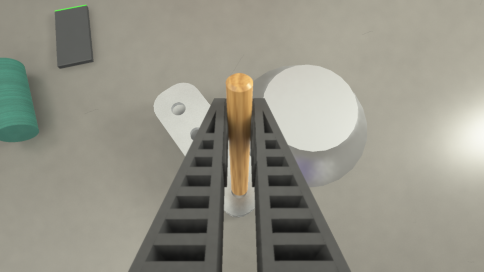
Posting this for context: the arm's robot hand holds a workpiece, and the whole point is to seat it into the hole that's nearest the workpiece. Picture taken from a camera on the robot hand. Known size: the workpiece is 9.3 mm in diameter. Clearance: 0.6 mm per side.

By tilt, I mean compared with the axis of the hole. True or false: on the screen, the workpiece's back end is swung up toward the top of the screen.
True
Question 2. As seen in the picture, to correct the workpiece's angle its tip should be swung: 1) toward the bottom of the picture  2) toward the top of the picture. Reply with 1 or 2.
2
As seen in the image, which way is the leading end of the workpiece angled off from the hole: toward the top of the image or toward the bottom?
bottom
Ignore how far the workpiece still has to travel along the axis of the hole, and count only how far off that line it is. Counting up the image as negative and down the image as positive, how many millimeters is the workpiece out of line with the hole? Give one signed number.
+3.2 mm
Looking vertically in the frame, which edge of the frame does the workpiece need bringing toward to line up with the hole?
The top edge
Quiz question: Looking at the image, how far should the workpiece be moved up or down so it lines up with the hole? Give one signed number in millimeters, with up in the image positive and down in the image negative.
+3.2 mm
